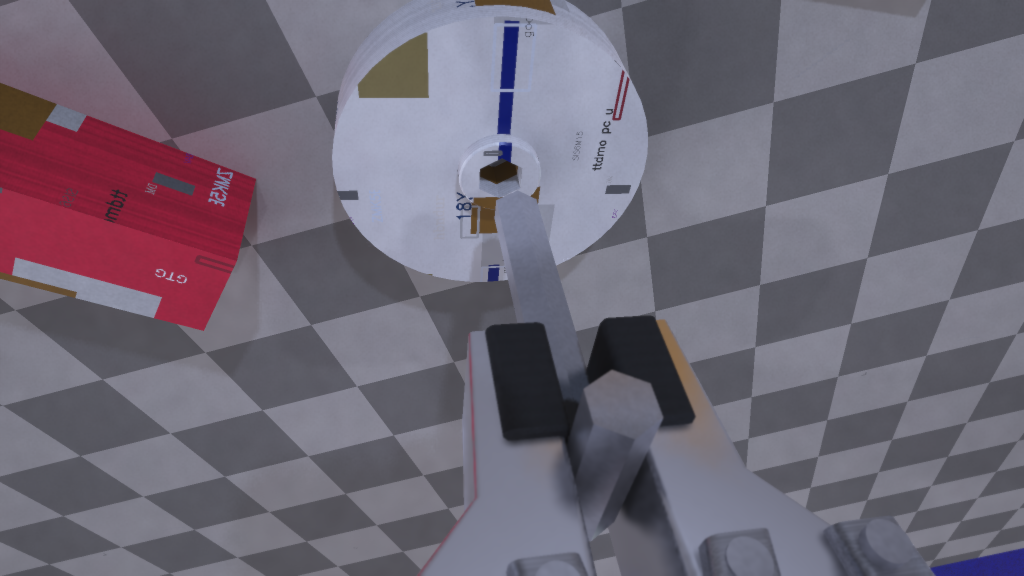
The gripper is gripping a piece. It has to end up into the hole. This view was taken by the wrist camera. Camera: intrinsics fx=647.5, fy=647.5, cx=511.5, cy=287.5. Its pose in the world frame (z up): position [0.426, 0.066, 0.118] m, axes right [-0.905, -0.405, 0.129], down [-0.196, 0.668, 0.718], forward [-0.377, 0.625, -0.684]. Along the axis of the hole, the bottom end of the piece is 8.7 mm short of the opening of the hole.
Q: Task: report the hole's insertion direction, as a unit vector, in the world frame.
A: [0.00, 0.00, -1.00]
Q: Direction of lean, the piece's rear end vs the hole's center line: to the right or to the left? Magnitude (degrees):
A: Right, 2°
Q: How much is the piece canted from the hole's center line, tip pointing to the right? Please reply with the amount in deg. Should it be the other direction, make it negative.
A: -2
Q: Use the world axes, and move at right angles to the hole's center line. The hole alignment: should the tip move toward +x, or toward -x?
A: +x
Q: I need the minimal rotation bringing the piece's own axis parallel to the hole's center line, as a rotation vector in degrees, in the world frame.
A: [-1, 2, 0]
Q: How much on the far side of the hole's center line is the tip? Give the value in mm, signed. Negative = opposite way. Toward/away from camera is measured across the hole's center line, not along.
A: 0.4
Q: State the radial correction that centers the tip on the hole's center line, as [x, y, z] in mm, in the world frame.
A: [1.6, 0.5, 0.0]
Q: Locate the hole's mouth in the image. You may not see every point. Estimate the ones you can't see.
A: (500, 178)
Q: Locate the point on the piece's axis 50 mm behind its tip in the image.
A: (576, 447)
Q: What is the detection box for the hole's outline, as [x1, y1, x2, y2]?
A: [479, 159, 522, 196]
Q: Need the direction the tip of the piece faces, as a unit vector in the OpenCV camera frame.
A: [-0.16, -0.72, 0.68]
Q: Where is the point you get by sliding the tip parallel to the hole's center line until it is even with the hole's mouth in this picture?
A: (508, 178)
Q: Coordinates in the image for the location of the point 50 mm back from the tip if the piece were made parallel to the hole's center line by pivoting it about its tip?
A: (565, 448)
